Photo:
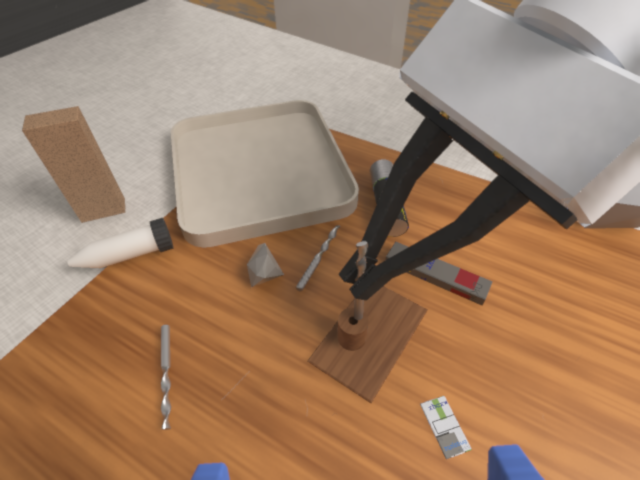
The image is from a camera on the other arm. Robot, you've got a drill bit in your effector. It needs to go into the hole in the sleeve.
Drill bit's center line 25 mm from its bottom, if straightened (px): (360, 293)
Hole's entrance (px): (353, 320)
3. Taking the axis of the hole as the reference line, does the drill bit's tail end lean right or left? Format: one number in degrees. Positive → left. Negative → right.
2
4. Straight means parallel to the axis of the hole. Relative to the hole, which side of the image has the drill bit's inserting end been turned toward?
Right
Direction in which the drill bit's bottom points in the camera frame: [0.04, 0.67, 0.74]
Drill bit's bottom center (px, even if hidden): (358, 316)
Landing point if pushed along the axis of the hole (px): (358, 317)
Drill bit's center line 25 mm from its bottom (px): (359, 292)
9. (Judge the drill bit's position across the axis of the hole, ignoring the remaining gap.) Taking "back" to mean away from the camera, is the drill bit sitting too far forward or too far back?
too far back
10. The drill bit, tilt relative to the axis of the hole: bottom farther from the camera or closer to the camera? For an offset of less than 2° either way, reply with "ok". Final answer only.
ok
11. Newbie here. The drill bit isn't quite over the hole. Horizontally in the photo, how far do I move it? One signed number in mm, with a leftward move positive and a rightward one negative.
+2.7 mm
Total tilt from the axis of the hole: 2°
